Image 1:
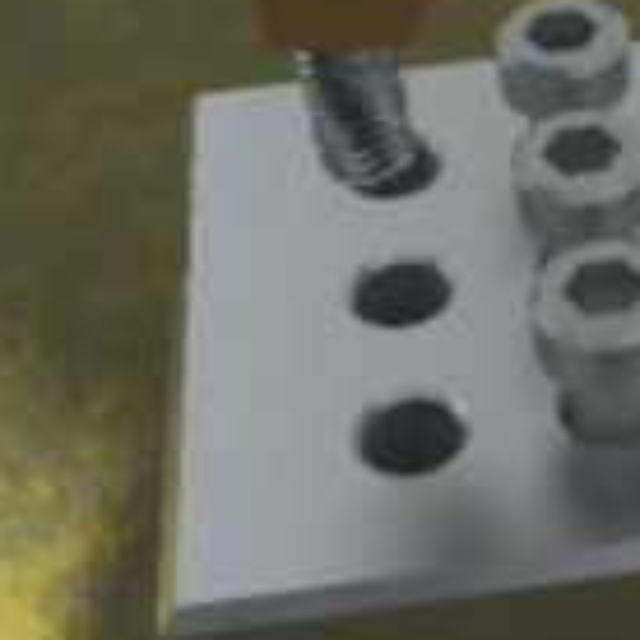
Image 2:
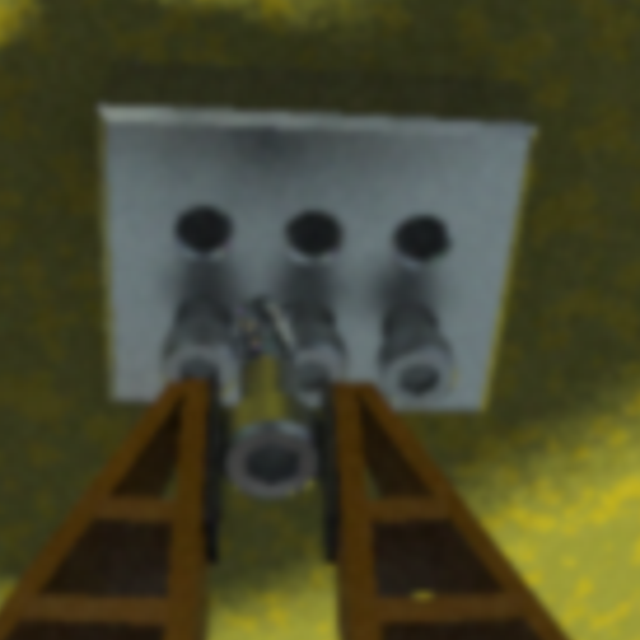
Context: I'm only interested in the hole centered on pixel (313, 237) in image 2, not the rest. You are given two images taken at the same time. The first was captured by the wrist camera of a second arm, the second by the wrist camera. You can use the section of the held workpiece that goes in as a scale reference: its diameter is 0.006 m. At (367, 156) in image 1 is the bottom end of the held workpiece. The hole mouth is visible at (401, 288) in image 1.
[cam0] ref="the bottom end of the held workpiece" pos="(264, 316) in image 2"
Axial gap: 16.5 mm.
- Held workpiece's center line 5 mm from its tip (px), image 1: (354, 90)
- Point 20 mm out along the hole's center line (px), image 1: (361, 53)
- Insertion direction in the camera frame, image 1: [0.04, 0.78, 0.63]
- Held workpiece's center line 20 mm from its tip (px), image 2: (271, 441)
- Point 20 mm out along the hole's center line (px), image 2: (319, 340)
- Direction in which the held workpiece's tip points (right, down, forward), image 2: [-0.08, -0.50, 0.86]
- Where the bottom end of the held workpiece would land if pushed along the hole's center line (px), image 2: (265, 233)
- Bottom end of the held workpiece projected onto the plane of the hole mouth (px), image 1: (400, 349)
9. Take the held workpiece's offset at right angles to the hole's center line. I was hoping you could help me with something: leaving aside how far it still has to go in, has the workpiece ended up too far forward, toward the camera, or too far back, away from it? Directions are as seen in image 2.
forward
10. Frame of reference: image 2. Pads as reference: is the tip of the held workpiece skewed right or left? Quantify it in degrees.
Left, 1.9°
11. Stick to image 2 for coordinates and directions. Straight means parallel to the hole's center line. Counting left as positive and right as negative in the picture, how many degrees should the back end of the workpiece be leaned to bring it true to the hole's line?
1.9°
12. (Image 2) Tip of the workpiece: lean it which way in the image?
Right
